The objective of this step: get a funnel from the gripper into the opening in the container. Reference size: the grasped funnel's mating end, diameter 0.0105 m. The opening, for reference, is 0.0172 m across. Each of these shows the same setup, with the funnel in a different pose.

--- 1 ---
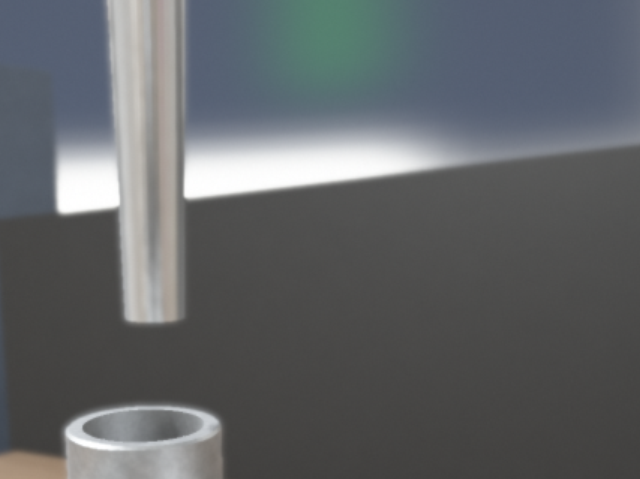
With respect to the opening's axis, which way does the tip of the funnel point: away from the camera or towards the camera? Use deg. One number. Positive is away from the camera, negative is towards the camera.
0

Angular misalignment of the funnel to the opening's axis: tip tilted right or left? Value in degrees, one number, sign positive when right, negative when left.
0

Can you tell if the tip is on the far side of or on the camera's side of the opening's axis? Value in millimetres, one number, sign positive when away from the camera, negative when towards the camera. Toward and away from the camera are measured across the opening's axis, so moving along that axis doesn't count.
+2.0
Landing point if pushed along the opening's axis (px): (158, 420)
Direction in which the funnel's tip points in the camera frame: [0.02, 0.98, 0.20]

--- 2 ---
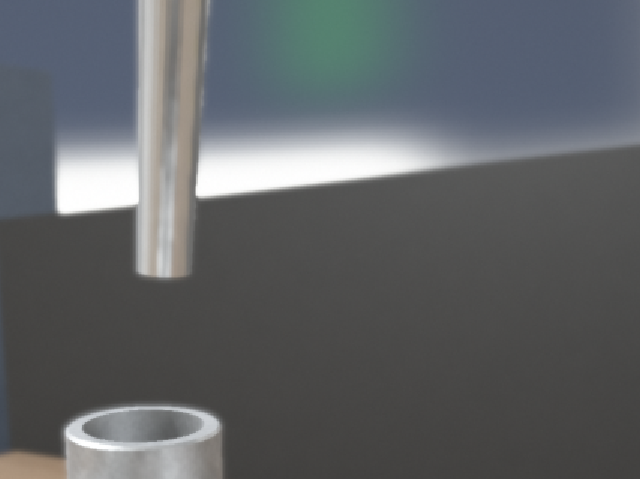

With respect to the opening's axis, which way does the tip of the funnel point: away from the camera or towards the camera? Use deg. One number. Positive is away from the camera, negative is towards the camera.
+5

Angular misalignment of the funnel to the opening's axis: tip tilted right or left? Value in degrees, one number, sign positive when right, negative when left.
-4

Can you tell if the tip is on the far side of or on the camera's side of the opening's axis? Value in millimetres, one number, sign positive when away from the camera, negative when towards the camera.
+16.7
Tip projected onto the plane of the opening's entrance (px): (168, 395)
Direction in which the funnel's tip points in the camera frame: [-0.04, 0.96, 0.28]

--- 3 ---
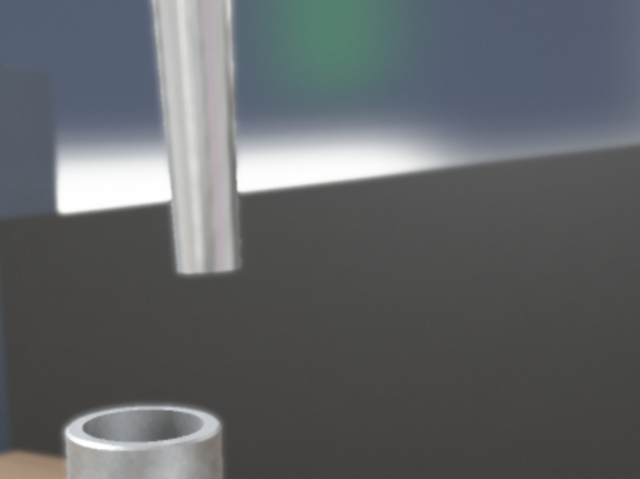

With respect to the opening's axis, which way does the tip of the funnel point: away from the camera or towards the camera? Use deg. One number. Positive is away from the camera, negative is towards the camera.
-2

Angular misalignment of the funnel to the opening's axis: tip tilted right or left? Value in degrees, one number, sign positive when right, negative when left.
+2

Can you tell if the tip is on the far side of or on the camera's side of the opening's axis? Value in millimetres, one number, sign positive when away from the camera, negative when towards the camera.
-4.3
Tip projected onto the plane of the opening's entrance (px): (212, 431)
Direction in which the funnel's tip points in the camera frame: [0.07, 0.98, 0.17]

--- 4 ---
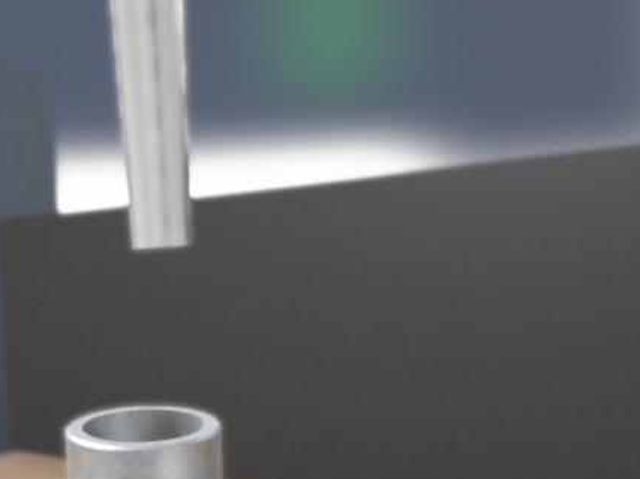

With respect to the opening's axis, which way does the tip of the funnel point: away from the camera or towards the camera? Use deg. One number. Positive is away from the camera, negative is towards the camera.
-5

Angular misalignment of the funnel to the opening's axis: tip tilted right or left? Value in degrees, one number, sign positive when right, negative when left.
+2

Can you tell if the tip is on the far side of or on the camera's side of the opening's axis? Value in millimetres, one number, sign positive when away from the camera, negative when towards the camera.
+2.8
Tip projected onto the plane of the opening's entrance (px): (167, 418)
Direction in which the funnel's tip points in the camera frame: [0.06, 0.99, 0.11]

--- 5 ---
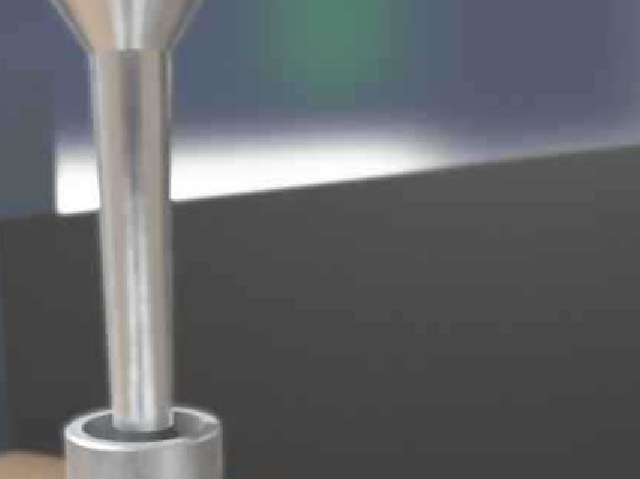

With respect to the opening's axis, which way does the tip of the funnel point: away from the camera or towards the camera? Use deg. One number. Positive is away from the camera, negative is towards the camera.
0

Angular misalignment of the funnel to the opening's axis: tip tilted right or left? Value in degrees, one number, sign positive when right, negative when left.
0

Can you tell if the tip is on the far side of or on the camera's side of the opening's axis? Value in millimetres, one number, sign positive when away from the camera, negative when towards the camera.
0.0
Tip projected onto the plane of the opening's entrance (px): (143, 424)
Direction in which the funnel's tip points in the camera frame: [0.03, 0.98, 0.20]

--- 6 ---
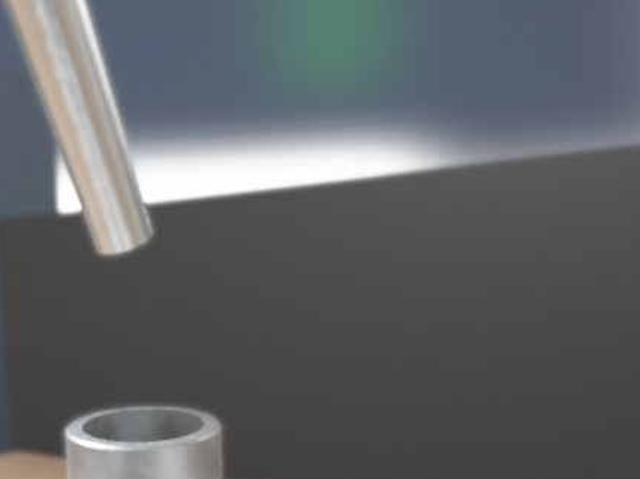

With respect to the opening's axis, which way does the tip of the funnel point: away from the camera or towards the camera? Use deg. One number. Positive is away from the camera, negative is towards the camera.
+14

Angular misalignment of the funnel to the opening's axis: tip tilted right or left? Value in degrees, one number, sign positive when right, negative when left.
+15

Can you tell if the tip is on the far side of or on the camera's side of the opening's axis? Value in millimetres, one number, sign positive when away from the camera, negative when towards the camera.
+5.6
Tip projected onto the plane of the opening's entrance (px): (131, 415)
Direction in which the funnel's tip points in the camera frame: [0.28, 0.86, 0.43]
